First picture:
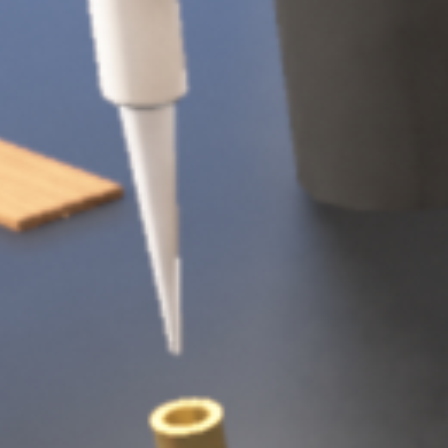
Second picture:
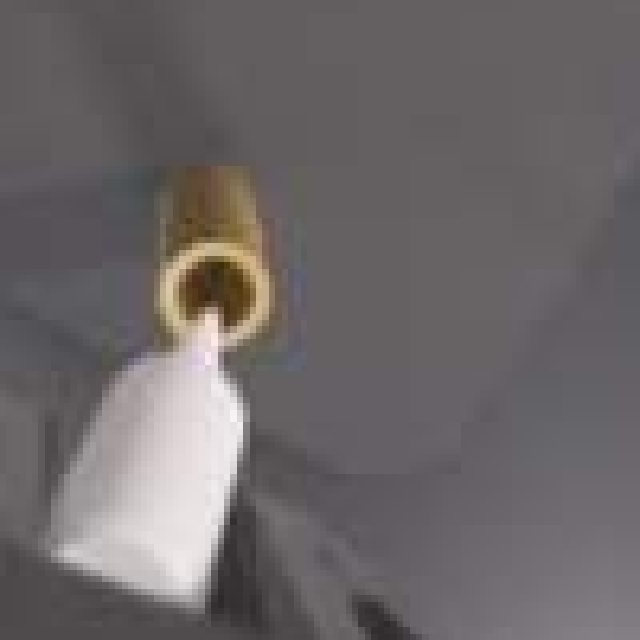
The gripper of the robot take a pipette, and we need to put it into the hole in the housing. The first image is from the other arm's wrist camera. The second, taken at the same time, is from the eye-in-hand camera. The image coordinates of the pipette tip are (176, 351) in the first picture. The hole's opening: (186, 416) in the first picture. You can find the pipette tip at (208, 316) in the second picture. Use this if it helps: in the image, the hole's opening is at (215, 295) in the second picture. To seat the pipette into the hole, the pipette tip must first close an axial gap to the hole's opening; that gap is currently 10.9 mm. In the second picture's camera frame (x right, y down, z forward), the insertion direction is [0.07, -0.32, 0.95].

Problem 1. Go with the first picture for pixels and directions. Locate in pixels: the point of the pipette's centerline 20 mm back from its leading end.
(160, 217)

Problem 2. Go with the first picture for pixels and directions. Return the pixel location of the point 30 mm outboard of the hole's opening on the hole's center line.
(147, 218)

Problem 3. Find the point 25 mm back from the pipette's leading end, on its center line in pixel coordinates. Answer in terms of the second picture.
(185, 383)

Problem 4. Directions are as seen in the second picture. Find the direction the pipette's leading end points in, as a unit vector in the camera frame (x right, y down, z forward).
[0.17, -0.28, 0.95]

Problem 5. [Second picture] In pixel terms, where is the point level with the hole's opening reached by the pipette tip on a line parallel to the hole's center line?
(206, 287)

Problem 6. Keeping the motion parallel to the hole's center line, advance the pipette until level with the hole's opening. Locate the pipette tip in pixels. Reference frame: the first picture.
(189, 419)

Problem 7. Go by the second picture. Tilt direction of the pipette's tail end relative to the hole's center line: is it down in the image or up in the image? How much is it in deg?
2.3° up

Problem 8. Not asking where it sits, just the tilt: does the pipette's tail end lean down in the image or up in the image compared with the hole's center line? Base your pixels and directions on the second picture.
Up

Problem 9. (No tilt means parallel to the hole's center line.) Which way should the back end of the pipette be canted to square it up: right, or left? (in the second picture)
It should be canted right.

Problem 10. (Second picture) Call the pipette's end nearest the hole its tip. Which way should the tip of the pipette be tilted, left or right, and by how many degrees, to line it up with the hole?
Left, 5.7 degrees

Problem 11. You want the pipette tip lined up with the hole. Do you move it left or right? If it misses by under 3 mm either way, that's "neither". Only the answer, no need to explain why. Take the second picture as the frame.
neither

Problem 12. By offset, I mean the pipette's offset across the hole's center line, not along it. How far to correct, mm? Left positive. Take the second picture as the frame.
-0.9 mm
